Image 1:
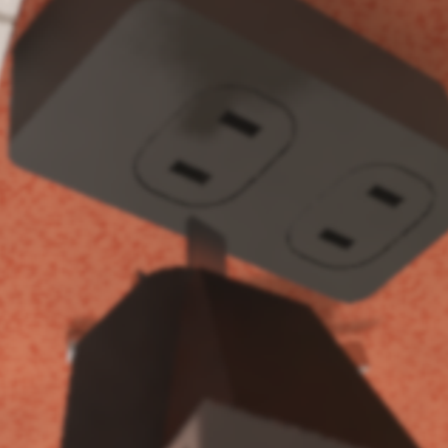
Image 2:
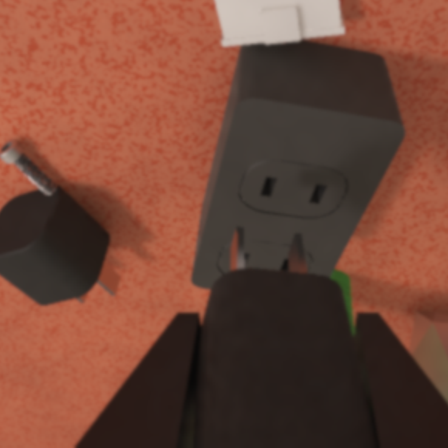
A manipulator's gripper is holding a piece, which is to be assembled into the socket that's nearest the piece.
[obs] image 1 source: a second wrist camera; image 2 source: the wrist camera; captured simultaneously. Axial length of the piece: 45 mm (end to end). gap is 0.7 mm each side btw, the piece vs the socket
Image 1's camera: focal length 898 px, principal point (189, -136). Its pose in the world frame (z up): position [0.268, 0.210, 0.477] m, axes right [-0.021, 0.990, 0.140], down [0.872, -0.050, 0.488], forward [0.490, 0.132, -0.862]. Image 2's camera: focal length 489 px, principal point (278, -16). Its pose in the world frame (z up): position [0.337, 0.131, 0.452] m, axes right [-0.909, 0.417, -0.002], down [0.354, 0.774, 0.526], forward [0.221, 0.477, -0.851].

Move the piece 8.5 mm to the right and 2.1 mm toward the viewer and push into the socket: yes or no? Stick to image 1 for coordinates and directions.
No. Tilt the piece's tail end 6° to the right and 10° away from the viewer, pivoting on its tip. Then make that move, and slide it straight in.

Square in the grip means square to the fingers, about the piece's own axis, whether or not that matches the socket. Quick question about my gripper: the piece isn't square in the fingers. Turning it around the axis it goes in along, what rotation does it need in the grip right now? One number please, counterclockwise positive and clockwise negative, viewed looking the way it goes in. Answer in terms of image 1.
13°

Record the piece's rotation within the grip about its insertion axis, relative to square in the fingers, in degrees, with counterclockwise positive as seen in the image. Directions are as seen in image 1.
-13°

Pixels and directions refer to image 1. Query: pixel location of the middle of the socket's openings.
(215, 148)

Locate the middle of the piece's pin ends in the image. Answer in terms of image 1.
(178, 253)

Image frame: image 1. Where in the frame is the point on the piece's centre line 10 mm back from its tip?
(177, 308)

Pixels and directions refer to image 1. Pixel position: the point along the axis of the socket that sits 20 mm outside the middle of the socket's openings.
(238, 255)

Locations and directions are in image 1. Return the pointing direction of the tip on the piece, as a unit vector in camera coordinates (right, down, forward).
[-0.01, -0.35, 0.94]

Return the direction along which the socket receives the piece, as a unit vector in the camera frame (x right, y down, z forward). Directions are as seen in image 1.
[-0.14, -0.49, 0.86]

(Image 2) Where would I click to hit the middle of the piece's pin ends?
(266, 239)

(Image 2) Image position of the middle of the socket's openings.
(293, 190)

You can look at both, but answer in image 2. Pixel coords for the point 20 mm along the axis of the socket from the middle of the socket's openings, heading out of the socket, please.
(295, 272)

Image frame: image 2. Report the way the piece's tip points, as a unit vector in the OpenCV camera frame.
[-0.09, -0.35, 0.93]

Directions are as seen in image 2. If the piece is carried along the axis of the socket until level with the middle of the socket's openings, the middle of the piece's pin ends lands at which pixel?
(267, 175)

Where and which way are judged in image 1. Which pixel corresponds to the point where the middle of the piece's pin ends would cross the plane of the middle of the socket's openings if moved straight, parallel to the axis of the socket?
(165, 167)

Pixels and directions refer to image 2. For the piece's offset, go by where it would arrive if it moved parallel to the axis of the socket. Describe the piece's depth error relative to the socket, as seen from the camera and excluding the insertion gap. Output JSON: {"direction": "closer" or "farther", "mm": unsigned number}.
{"direction": "closer", "mm": 6.0}

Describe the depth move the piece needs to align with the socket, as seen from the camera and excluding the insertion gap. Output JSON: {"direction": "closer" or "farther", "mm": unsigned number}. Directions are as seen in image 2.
{"direction": "farther", "mm": 6.0}
